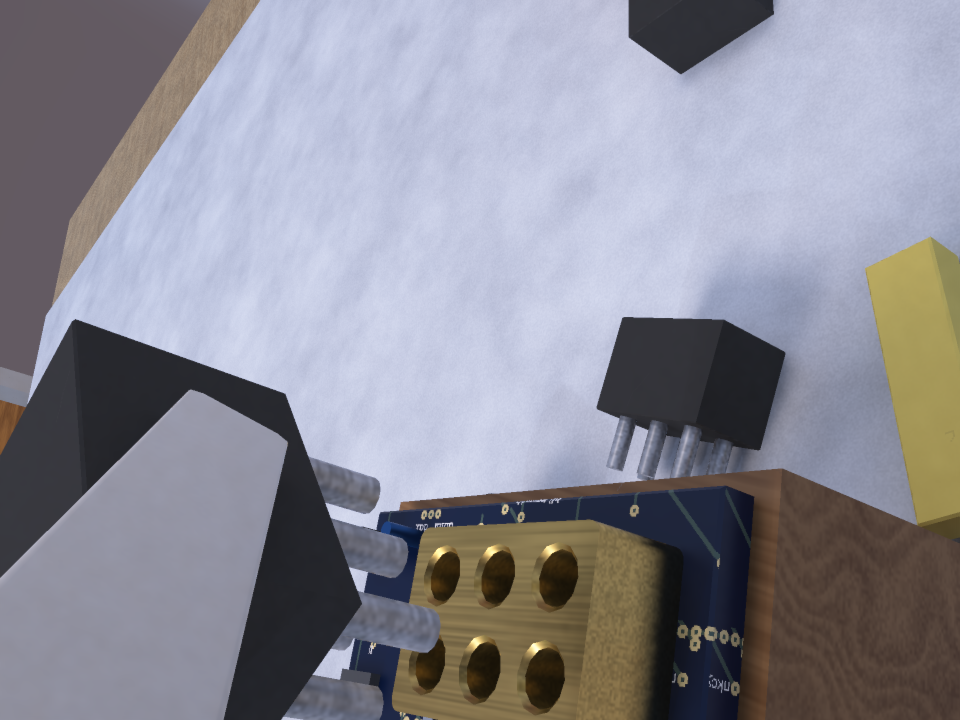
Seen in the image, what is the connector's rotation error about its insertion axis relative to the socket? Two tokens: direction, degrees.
clockwise 42

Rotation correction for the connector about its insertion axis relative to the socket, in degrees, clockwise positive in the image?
-42
